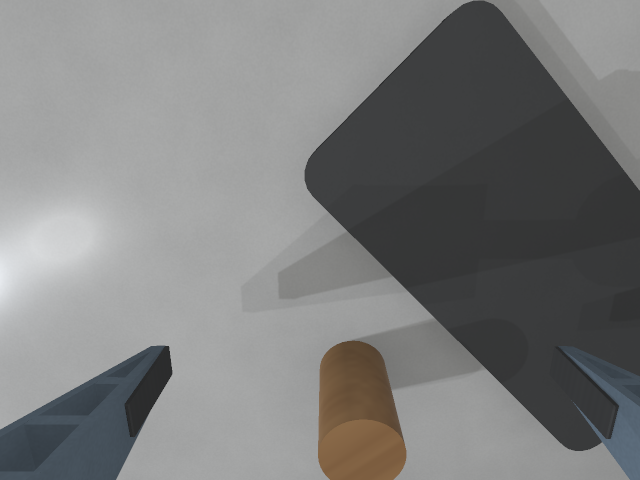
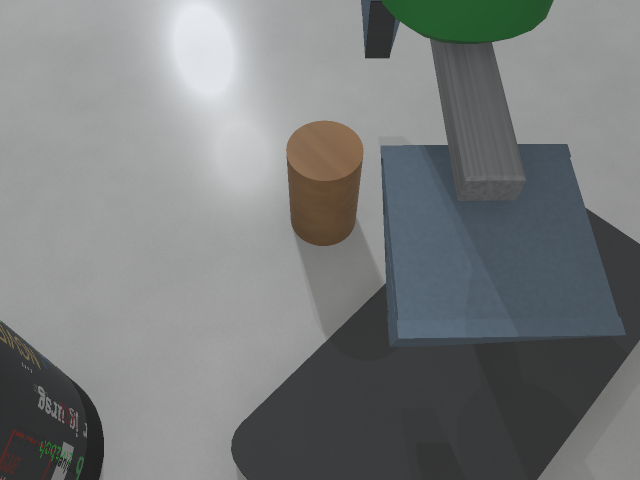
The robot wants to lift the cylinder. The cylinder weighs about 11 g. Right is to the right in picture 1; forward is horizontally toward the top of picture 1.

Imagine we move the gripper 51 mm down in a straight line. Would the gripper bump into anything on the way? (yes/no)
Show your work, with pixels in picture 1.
Path of the gripper's tip: (360, 360) to (349, 288)
Height above the table: 26 mm to -24 mm
After 18 mm, a finger hits the phone at (520, 341).
Answer: yes
